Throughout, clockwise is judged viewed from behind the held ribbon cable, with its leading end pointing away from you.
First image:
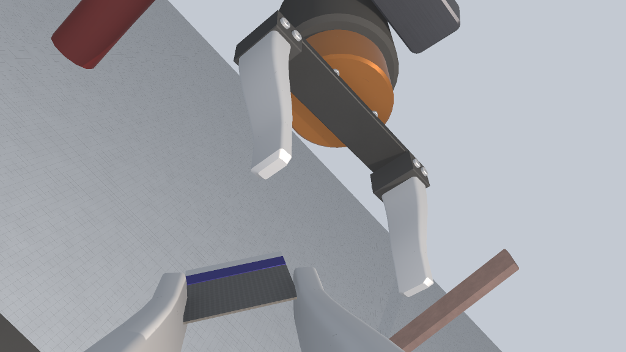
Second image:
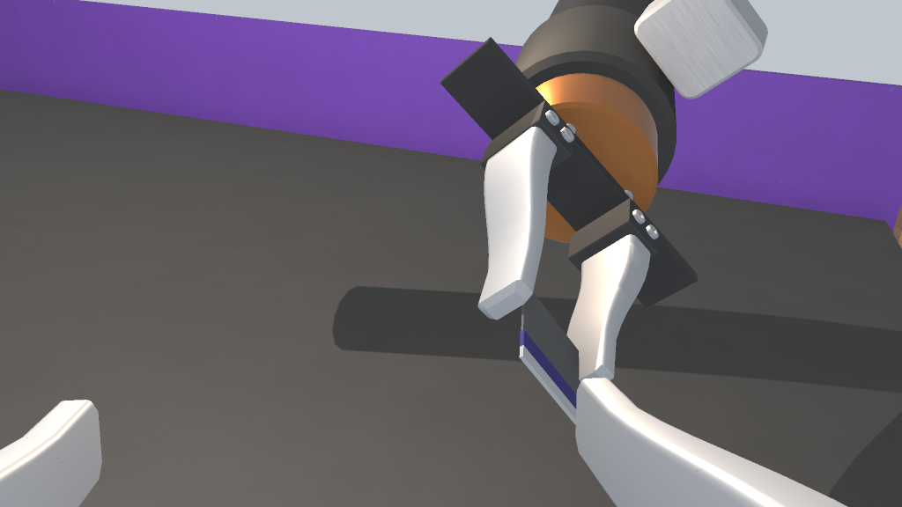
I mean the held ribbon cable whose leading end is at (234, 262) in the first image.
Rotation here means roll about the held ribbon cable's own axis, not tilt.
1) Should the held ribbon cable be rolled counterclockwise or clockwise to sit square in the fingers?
Clockwise
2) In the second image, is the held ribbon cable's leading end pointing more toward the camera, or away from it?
Toward
